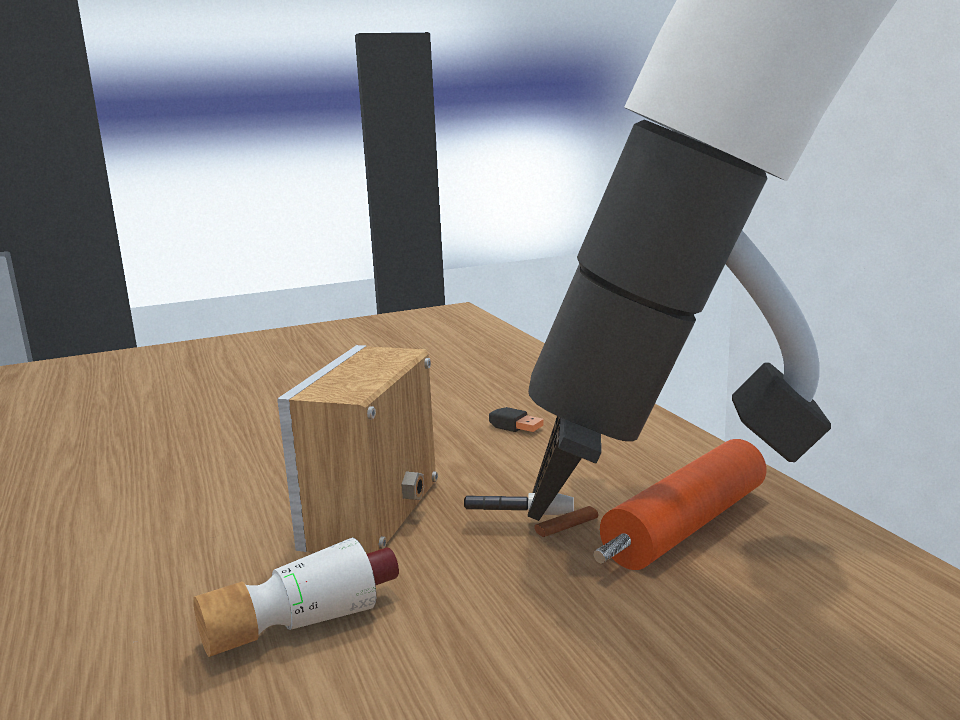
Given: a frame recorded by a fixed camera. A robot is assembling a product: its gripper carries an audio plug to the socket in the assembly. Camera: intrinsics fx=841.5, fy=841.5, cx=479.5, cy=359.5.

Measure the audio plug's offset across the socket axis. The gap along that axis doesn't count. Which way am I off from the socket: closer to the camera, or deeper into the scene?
Deeper into the scene.

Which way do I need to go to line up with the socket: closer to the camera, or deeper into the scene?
Closer to the camera.

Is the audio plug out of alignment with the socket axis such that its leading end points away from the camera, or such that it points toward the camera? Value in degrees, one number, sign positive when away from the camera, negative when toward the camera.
-9

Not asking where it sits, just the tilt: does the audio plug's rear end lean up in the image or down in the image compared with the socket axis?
Up

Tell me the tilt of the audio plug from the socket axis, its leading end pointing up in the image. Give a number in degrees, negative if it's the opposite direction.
-5

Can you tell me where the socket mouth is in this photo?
[419, 486]

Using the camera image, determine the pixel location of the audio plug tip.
[464, 502]

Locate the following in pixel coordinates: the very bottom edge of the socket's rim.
[418, 493]

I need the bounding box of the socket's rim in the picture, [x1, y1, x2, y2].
[417, 479, 422, 493]

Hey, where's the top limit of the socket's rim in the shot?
[420, 479]

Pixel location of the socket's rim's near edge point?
[417, 486]

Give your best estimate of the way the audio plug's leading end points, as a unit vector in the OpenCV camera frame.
[-0.99, 0.00, 0.12]

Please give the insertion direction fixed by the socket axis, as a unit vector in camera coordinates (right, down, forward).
[-0.96, -0.05, 0.29]

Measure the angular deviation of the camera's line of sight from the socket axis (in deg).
70

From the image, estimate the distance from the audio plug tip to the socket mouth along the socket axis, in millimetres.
22

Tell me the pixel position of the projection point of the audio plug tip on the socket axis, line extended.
[464, 490]

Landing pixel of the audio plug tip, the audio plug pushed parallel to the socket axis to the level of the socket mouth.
[420, 497]

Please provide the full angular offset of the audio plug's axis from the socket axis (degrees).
10
